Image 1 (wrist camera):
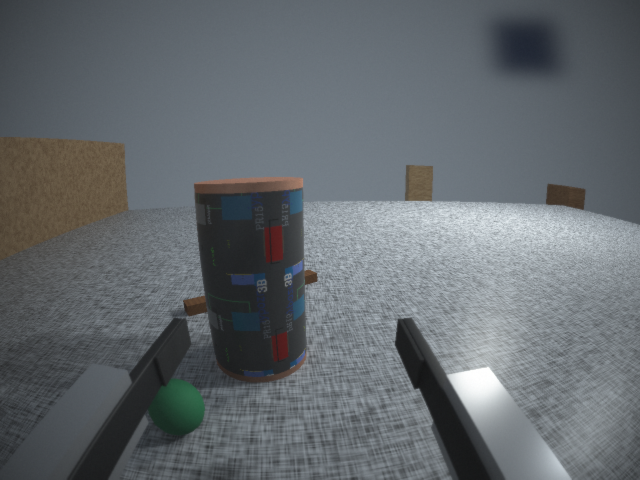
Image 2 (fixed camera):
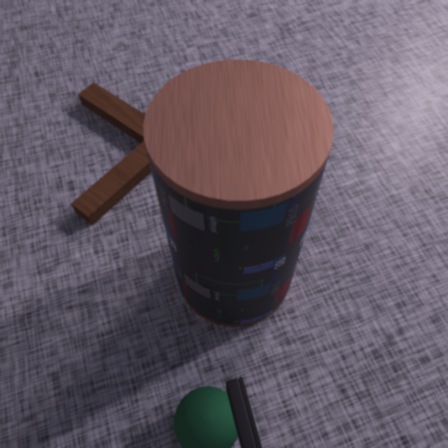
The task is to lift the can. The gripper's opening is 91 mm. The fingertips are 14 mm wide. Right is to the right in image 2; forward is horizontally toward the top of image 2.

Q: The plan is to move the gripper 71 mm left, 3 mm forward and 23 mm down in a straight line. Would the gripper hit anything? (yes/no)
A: no
